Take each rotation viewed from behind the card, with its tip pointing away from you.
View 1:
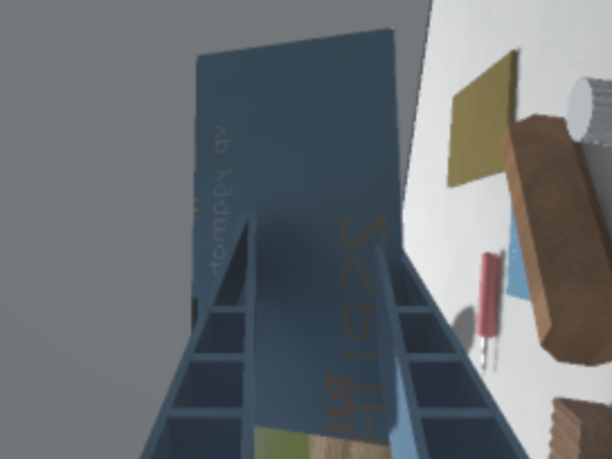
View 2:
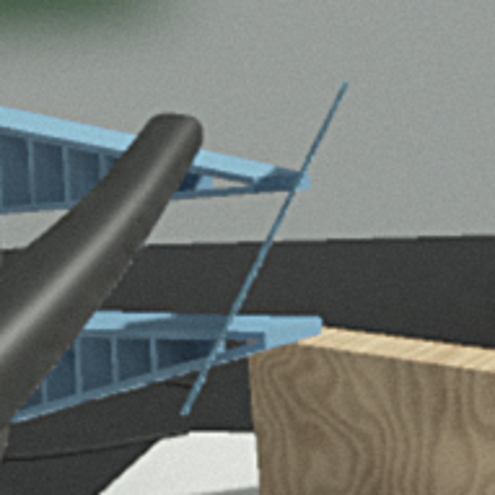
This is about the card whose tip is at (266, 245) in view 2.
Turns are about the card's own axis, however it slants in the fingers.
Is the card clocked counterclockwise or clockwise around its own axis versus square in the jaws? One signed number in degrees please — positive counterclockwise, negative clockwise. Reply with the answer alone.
+31
